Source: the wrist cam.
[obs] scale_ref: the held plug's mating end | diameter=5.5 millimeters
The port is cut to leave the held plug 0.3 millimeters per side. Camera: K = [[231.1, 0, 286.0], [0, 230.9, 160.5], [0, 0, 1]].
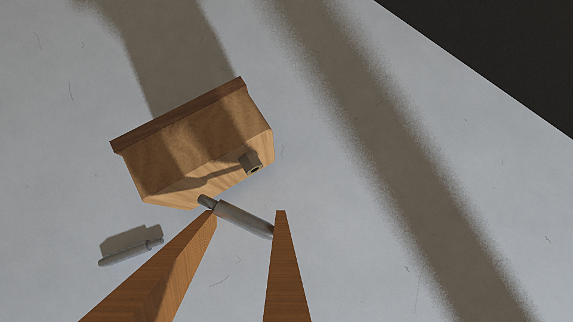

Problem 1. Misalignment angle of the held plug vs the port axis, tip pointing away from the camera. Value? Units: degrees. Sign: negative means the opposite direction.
-1

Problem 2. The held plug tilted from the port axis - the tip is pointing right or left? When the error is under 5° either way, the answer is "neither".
left

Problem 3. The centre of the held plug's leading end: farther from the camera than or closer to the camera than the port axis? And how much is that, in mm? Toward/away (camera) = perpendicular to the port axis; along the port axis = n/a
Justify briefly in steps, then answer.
Tip at (199, 197), port at (254, 169)
Gap along the axis ≈ 1.2 mm
Pushed straight in, it lands at (198, 195)
Its miss has a component of 4.2 px closer to the camera
Scale that way ≈ 0.47 px/mm
Offset = 4.2 / 0.47 = 8.9 mm
Final answer: 8.9 mm closer

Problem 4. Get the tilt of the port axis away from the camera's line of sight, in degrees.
75

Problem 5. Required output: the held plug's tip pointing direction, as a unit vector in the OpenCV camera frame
[-0.90, -0.43, 0.03]

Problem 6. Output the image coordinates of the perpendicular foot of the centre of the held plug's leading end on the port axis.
(255, 171)

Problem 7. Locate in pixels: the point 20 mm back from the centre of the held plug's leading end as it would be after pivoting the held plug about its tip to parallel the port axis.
(216, 230)

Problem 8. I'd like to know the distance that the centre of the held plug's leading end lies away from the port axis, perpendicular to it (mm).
36.0
